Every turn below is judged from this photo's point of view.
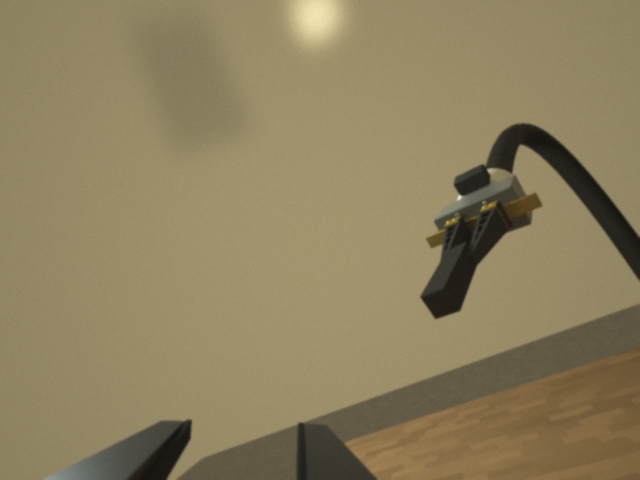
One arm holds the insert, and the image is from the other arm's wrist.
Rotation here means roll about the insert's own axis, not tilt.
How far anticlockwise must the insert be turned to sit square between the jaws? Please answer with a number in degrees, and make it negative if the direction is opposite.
-6
